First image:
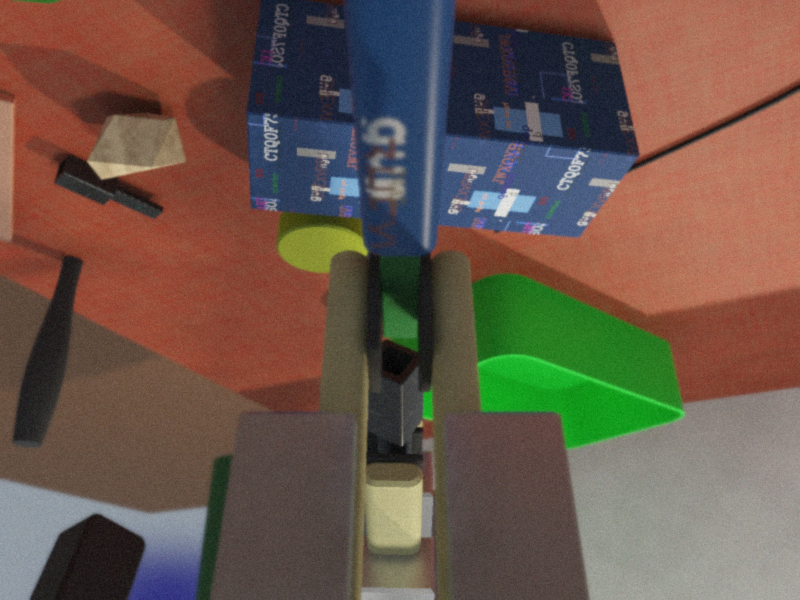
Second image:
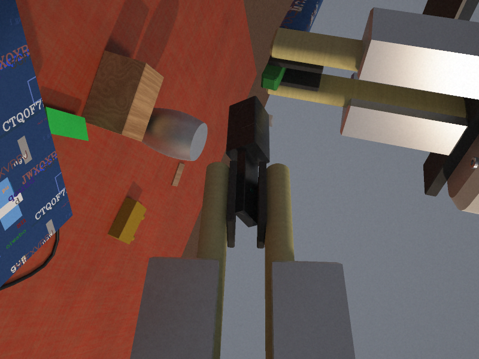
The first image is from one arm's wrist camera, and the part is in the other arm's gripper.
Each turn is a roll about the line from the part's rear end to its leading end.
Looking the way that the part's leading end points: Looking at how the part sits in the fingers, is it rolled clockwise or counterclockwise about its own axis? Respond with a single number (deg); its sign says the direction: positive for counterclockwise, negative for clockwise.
29

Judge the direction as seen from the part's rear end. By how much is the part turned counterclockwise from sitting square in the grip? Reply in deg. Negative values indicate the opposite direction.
29

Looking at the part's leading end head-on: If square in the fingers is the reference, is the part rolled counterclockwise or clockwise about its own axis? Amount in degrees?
29° clockwise
